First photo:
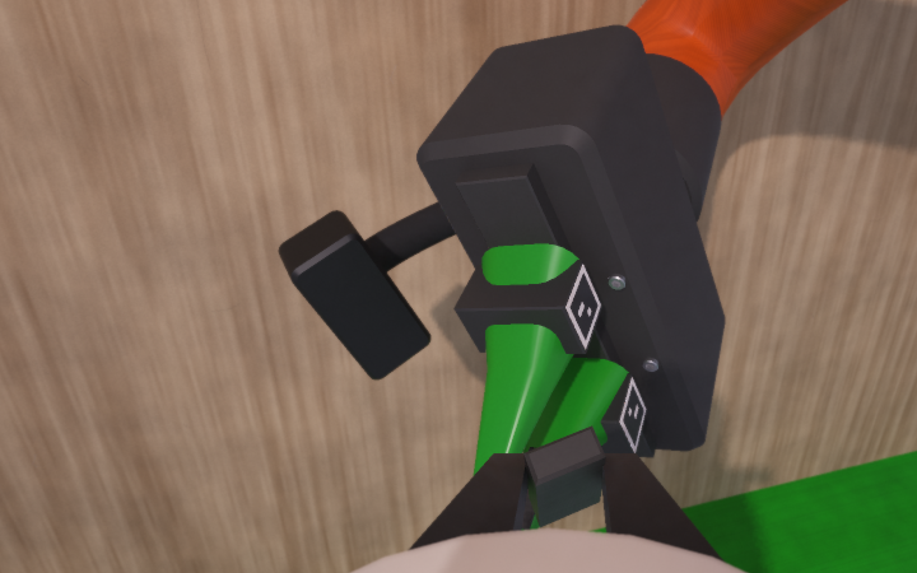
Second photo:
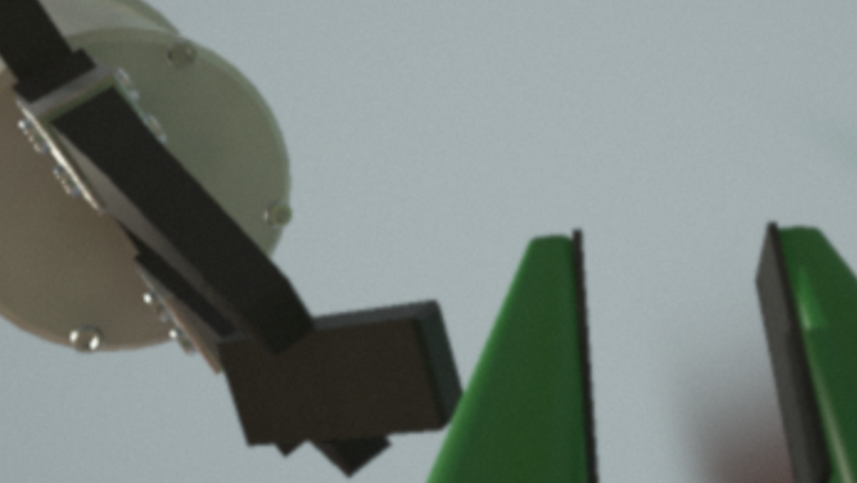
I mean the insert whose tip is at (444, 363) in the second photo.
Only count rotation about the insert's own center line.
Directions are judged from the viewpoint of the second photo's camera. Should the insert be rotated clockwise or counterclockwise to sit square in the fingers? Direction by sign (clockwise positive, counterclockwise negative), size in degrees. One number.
-22.4
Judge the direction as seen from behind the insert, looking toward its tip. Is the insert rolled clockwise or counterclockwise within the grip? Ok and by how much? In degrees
Counterclockwise, 22.4°
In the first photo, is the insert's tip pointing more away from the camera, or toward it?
Away
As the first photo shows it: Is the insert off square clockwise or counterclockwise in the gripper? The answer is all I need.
Counterclockwise
